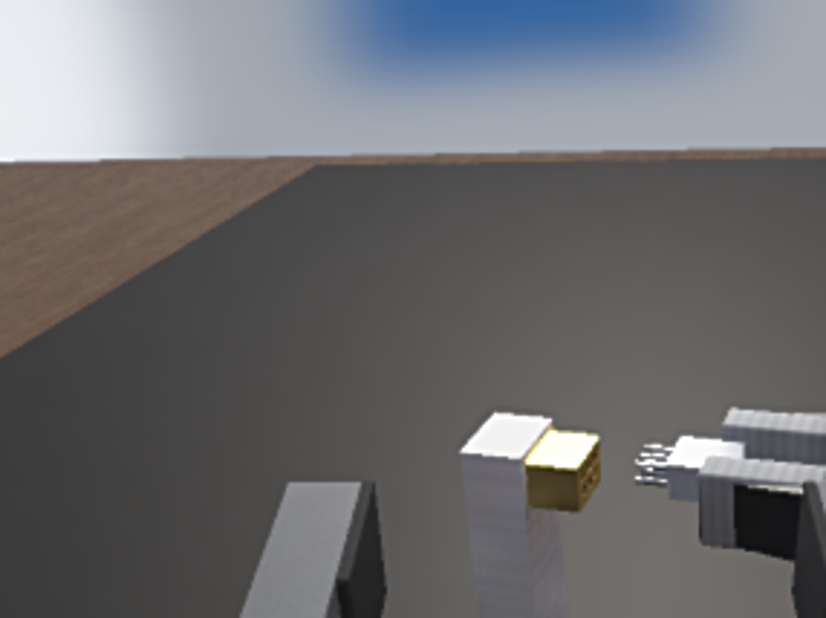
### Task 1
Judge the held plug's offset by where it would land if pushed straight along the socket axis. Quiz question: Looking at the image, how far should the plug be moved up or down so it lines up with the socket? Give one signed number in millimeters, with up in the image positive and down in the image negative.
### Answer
-3 mm
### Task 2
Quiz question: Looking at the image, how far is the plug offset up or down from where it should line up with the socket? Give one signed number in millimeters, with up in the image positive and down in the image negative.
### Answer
+3 mm
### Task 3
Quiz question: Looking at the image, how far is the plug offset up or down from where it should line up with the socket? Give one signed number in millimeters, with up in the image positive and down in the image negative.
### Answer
+3 mm
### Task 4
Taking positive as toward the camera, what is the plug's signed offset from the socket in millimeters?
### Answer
-3 mm
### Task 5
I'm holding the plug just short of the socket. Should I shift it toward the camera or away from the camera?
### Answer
I should shift it toward the camera.
